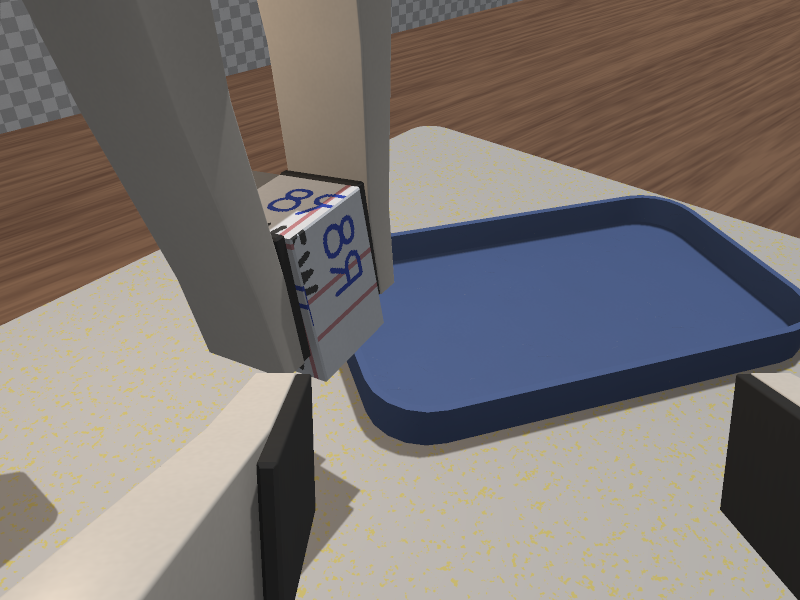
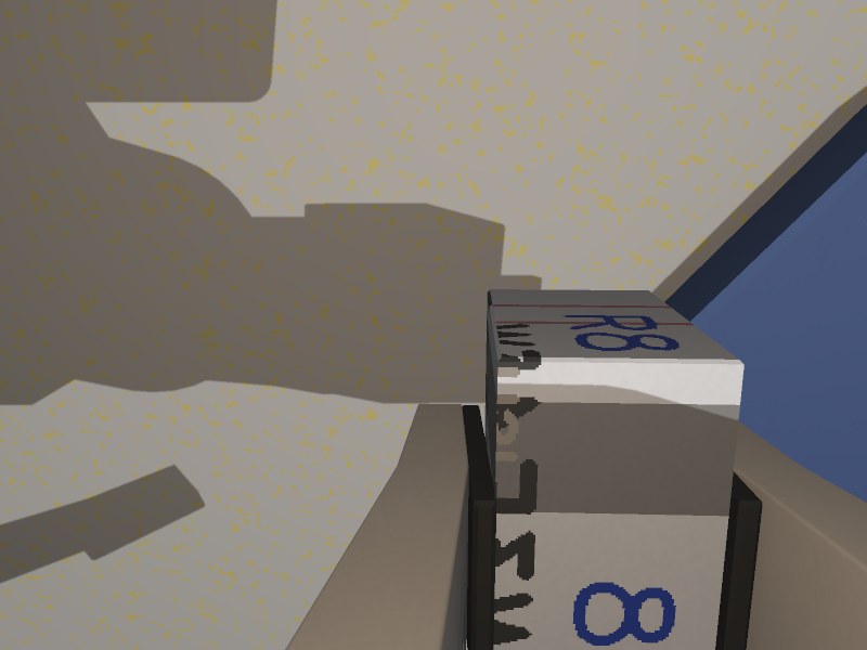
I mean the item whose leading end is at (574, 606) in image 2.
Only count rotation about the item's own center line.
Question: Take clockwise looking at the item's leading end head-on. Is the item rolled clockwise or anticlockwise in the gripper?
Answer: anticlockwise
